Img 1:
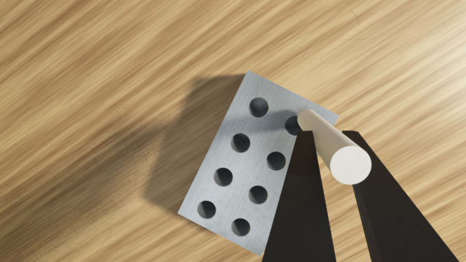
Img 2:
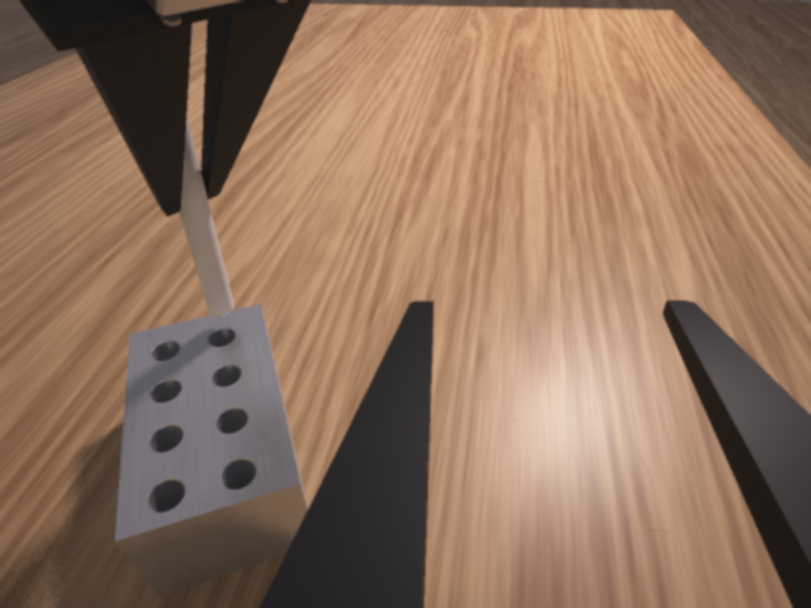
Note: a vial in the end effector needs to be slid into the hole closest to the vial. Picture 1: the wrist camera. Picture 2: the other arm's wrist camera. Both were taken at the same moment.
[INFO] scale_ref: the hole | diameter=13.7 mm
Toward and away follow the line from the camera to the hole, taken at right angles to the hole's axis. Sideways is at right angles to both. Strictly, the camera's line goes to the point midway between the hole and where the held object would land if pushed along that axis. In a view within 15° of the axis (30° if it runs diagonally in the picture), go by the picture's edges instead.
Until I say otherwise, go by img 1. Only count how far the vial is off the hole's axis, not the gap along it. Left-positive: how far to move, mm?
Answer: 6.8 mm

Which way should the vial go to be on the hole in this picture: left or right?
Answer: left

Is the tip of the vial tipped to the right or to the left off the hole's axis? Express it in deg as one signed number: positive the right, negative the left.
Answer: -0.9

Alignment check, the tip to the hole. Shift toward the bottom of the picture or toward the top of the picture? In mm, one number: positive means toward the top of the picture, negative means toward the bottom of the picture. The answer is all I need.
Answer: -6.1

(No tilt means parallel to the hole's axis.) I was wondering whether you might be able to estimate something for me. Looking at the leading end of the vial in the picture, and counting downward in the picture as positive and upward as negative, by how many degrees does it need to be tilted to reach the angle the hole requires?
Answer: +2.3°

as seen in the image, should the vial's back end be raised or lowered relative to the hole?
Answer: it should be raised.
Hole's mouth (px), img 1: (295, 126)
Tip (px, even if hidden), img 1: (307, 119)
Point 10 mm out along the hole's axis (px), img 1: (296, 127)
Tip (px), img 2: (221, 308)
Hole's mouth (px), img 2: (221, 337)
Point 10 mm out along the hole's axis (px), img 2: (217, 323)
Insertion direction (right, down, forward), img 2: [0.02, 0.76, 0.64]
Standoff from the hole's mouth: 11.6 mm
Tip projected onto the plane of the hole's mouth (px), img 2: (226, 325)
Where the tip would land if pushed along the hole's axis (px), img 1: (305, 117)
